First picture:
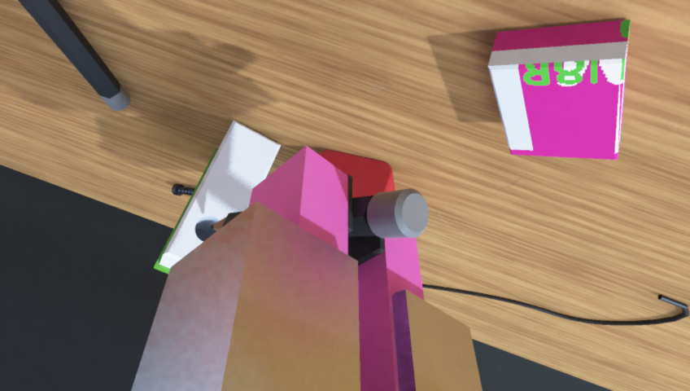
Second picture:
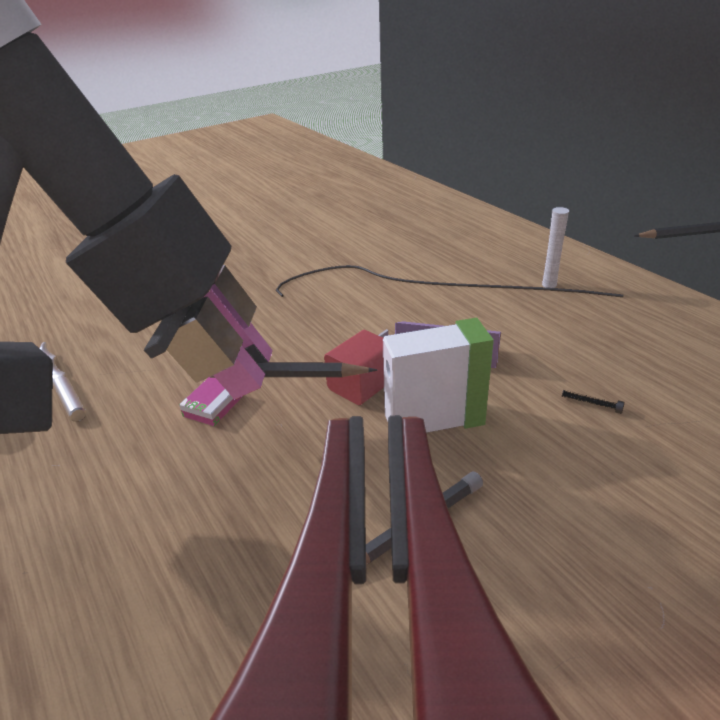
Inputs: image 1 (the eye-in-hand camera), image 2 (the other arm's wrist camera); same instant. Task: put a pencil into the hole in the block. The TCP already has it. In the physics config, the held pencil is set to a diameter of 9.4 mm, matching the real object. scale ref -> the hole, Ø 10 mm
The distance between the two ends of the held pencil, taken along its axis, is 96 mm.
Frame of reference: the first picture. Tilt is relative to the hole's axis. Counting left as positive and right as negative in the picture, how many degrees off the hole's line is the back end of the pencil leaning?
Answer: -15.5°

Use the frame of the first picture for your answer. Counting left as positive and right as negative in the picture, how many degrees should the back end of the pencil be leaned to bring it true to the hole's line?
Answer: 15.5°

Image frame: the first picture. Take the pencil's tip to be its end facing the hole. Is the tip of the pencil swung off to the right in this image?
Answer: No.

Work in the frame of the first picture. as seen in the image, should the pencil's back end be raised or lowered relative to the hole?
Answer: it should be raised.
